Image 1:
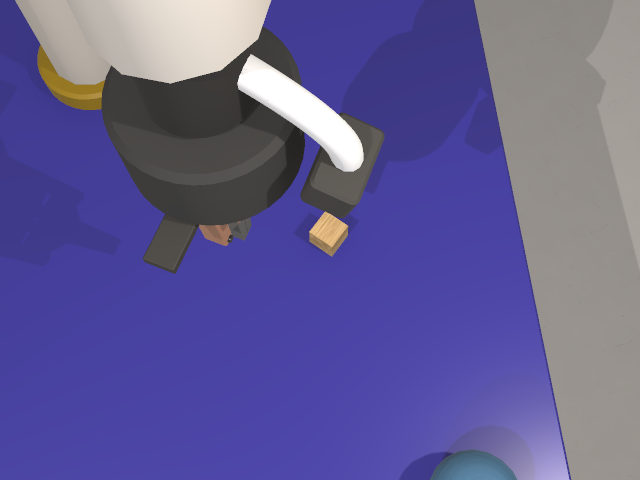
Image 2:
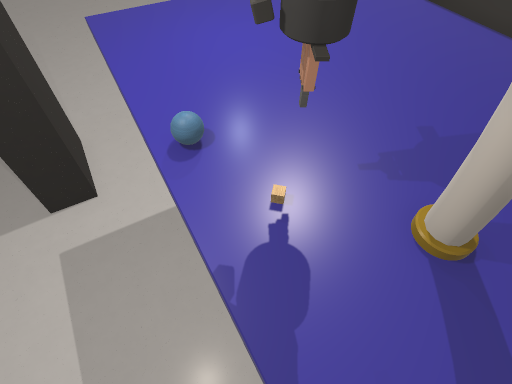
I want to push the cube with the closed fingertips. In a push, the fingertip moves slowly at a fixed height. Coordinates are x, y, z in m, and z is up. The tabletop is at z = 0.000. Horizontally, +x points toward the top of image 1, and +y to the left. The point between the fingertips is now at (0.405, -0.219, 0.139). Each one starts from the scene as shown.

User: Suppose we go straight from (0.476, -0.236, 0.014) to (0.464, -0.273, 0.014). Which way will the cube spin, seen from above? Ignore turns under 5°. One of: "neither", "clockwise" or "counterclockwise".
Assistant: clockwise

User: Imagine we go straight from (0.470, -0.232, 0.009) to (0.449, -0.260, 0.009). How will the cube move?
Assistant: It slides, and turns counterclockwise by about 20° (seen from above).
